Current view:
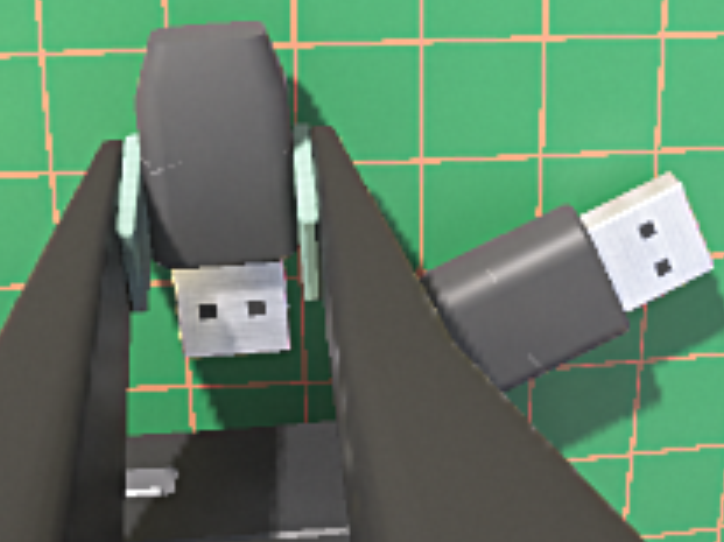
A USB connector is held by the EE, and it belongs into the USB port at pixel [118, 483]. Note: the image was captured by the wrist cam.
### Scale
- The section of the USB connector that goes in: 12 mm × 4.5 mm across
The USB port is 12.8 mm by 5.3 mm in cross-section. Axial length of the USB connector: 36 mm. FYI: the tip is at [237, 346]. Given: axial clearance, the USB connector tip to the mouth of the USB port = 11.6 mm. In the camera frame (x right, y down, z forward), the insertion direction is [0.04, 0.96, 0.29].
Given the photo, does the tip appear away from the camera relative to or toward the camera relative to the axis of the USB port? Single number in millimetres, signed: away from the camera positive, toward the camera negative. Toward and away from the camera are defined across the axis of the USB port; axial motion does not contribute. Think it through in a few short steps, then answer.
Tip at [237, 346], USB port at [118, 483]
Gap along the axis ≈ 11.6 mm
Pushed straight in, it lands at [246, 434]
Its miss has a component of 33.0 px away from the camera
Scale that way ≈ 4.71 px/mm
Offset = 33.0 / 4.71 = 7.0 mm
=> 7.0
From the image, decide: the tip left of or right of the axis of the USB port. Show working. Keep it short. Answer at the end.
Tip at [237, 346], USB port at [118, 483]
Gap along the axis ≈ 11.6 mm
Pushed straight in, it lands at [246, 434]
Its miss has a component of 134.3 px right
Scale that way ≈ 8.84 px/mm
Offset = 134.3 / 8.84 = 15.2 mm
=> Right
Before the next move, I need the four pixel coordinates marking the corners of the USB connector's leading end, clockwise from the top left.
[184, 341], [290, 333], [291, 351], [183, 359]
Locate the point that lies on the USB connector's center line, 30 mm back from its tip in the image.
[211, 88]
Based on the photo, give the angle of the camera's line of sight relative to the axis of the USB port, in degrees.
57°
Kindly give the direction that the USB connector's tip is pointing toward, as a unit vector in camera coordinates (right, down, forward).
[0.05, 0.95, 0.29]
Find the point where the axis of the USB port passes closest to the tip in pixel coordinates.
[103, 392]
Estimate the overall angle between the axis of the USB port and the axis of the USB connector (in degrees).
0°
